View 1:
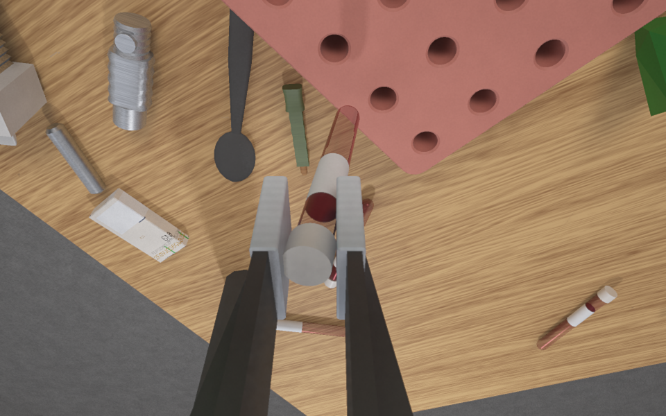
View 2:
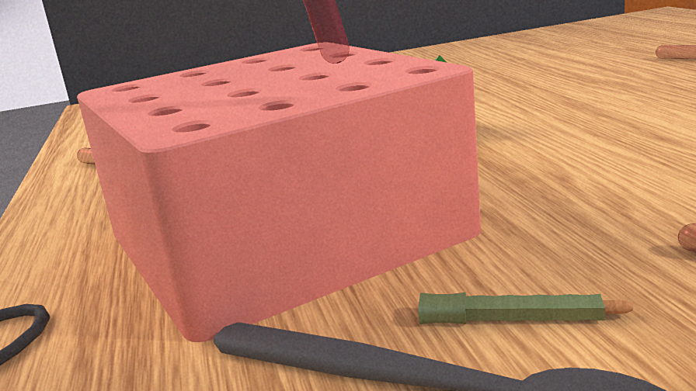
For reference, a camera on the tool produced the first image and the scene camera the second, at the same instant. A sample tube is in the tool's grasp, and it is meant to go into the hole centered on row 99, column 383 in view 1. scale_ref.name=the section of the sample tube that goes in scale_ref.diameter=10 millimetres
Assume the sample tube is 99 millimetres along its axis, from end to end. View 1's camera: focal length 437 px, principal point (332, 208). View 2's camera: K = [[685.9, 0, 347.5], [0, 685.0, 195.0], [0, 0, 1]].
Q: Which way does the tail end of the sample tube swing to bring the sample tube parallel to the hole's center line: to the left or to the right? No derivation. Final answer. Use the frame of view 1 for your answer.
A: right
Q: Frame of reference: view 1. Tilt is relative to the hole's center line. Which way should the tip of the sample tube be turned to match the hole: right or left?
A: Left
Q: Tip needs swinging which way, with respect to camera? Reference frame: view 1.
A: Toward the camera.
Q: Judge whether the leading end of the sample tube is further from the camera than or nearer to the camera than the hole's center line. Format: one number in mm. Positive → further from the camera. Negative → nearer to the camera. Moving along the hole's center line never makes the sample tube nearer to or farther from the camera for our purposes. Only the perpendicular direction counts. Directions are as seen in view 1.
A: -2
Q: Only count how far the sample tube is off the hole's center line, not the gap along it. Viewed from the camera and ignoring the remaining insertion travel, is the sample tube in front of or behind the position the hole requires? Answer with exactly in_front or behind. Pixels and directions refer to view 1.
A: in_front
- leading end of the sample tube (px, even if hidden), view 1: (348, 113)
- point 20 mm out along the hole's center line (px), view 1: (386, 123)
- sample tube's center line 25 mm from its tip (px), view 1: (341, 137)
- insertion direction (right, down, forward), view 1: [0.02, -0.67, 0.74]
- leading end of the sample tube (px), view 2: (339, 62)
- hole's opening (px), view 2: (353, 86)
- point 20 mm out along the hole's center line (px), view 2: (347, 31)
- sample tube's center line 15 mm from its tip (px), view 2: (325, 19)
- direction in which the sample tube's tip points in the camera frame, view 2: [0.30, 0.86, 0.41]
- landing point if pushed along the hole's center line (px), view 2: (343, 97)
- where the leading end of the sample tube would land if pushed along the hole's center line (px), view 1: (348, 99)
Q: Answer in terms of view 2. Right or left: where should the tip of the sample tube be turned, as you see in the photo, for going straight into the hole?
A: left
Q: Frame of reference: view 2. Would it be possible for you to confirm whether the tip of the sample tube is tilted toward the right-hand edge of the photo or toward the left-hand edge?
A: It is tilted toward the right-hand edge.
